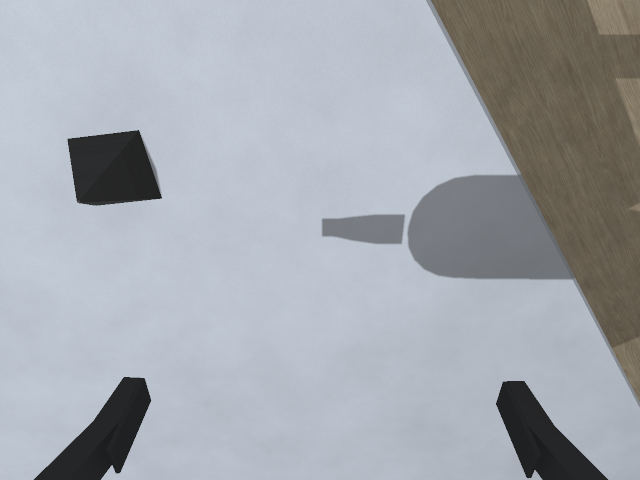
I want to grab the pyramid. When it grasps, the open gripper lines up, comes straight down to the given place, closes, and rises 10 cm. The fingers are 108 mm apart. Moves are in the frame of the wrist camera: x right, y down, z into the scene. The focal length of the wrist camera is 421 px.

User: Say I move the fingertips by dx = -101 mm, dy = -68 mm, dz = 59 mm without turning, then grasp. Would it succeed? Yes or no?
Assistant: Yes

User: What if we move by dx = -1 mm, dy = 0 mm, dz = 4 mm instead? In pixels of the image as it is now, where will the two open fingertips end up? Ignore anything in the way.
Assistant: [150, 384] and [491, 388]
